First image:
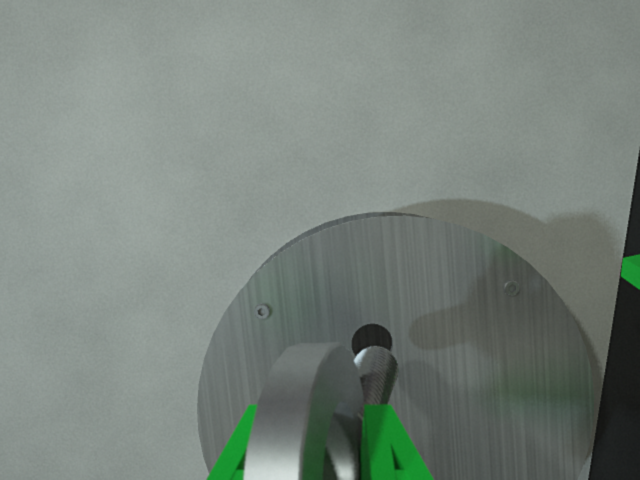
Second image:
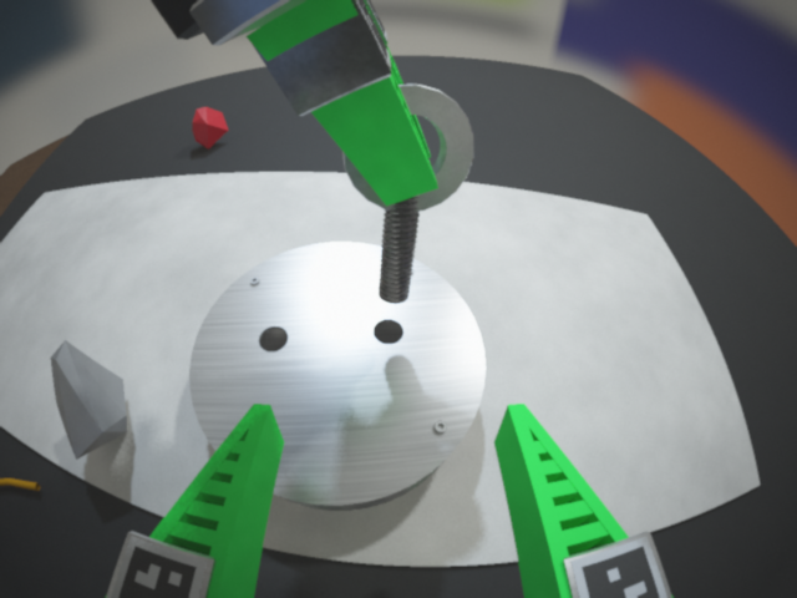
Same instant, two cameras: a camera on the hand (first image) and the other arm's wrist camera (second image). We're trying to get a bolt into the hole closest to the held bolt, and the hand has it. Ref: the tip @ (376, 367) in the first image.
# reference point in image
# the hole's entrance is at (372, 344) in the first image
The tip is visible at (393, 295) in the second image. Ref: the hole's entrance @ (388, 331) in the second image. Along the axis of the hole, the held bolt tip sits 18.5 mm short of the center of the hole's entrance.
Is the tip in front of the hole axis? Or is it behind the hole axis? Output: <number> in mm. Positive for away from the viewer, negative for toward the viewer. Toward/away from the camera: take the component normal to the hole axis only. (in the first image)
-1.2
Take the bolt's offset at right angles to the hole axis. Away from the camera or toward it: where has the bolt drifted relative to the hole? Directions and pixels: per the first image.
Toward it
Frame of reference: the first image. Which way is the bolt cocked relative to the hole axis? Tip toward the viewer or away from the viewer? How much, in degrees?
8 deg away
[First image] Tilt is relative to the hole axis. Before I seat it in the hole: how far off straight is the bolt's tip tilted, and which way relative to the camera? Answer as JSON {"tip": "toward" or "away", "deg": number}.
{"tip": "away", "deg": 8}
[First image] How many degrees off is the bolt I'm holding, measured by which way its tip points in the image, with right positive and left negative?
14°
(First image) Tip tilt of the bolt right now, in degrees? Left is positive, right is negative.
-14°
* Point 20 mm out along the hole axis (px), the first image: (382, 373)
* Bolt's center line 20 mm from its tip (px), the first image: (358, 401)
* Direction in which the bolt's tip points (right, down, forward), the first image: [0.28, -0.05, 0.96]
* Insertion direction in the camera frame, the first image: [0.00, -0.10, 0.99]
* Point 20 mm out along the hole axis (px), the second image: (390, 295)
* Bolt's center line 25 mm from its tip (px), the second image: (401, 220)
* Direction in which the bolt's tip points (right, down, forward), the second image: [-0.08, 0.83, 0.55]
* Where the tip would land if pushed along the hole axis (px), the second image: (390, 329)
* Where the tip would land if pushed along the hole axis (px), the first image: (368, 340)
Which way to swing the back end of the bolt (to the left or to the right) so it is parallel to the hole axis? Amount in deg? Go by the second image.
1 deg left
